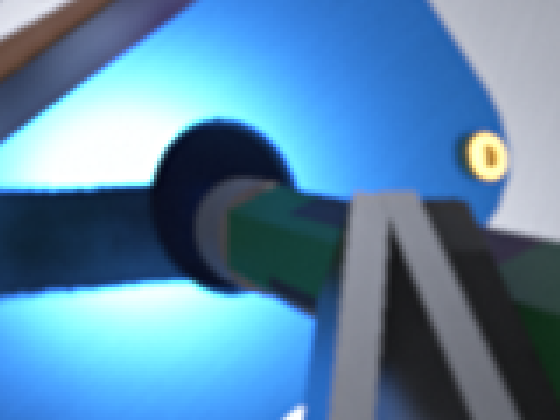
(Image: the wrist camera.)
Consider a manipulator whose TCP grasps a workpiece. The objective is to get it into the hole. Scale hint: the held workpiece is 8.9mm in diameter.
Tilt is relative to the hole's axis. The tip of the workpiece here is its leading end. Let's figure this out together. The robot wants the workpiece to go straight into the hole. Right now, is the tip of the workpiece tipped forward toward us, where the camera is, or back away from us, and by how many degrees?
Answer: Back away from us, 18 degrees.
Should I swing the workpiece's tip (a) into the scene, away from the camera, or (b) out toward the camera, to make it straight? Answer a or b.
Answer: b
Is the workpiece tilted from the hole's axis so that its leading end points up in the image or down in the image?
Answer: up
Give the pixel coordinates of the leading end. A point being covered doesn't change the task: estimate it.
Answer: (244, 230)
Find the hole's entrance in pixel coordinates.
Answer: (226, 204)
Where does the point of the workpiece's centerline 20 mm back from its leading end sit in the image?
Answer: (317, 256)
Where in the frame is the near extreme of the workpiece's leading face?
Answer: (204, 227)
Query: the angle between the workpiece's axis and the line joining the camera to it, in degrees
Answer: 15 deg
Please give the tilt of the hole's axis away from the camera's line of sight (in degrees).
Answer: 32 deg
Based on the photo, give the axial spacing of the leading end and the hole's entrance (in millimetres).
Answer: 2.2 mm
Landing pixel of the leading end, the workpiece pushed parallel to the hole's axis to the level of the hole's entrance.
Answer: (230, 229)
